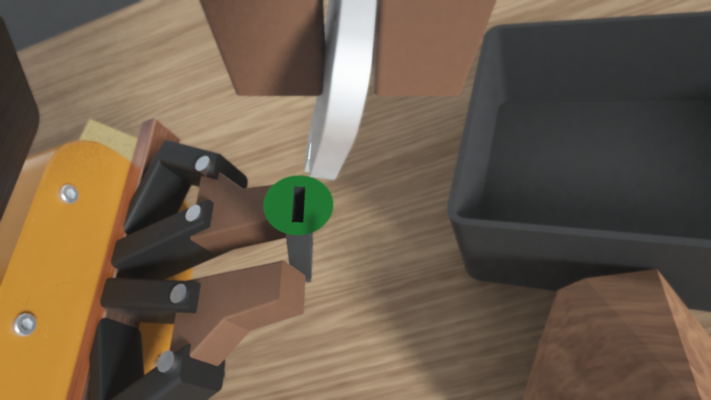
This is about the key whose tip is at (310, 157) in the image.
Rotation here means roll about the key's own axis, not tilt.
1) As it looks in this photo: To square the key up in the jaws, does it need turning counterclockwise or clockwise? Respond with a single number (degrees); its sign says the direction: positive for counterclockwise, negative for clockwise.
5
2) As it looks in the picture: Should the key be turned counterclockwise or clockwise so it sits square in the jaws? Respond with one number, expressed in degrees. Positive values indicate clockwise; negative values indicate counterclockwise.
-5
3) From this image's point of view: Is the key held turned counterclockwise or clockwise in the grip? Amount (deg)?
Clockwise, 5 deg
